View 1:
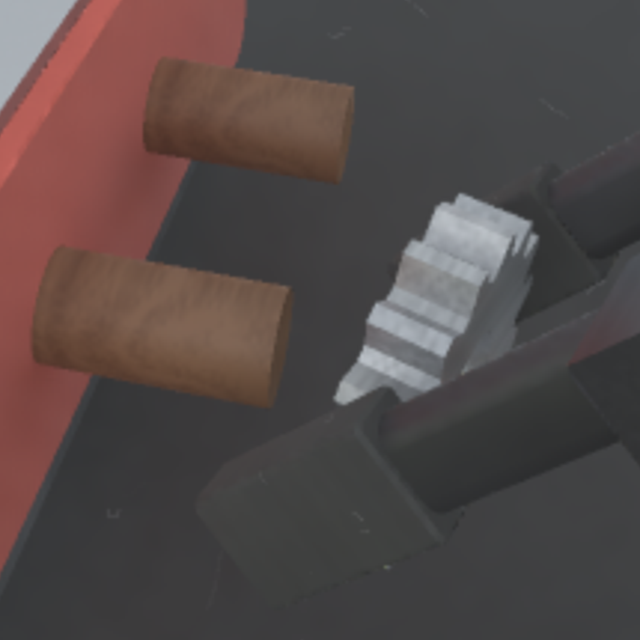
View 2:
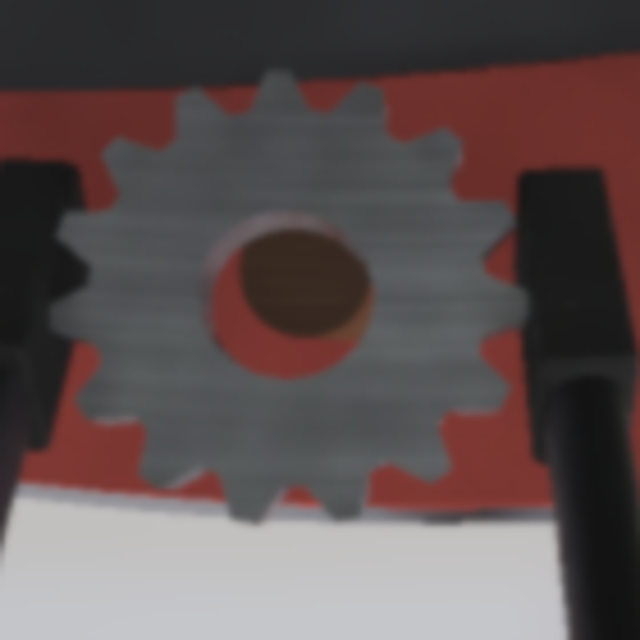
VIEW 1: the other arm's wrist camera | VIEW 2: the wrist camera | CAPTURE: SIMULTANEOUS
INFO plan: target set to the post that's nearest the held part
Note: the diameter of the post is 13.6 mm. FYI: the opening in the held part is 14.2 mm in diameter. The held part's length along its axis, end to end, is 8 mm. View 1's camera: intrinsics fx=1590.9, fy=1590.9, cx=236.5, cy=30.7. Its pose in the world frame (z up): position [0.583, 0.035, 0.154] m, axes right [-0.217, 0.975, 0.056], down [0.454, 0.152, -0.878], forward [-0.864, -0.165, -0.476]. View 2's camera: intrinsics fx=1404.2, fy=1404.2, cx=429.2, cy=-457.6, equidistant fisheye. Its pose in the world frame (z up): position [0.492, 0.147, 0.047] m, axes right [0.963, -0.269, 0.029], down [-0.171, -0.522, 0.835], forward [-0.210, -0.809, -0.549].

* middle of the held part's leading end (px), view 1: (394, 362)
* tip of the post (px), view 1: (280, 347)
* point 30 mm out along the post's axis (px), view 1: (549, 398)
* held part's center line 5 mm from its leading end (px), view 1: (436, 381)
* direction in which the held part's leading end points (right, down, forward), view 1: [-0.87, -0.34, 0.36]
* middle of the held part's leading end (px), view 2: (293, 306)
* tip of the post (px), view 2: (304, 269)
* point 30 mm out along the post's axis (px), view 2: (167, 244)
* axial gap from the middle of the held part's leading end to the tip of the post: 13.0 mm
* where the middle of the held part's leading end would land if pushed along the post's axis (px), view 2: (342, 310)
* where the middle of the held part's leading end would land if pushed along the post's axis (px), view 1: (276, 339)

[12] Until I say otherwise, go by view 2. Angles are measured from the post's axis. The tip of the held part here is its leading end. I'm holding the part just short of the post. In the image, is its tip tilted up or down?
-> Down

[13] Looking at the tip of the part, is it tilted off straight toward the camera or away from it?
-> Away

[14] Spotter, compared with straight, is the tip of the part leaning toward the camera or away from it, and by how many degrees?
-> Away from the camera, 16°

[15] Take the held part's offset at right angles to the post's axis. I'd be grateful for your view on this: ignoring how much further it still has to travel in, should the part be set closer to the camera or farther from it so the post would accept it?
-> farther

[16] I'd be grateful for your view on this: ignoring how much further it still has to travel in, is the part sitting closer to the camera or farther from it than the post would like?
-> closer

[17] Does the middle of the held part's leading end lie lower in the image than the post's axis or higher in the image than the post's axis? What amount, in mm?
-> lower, 3.5 mm

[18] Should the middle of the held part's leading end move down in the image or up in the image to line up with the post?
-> up

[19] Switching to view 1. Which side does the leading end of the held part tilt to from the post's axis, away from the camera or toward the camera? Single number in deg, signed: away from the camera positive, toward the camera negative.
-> 10
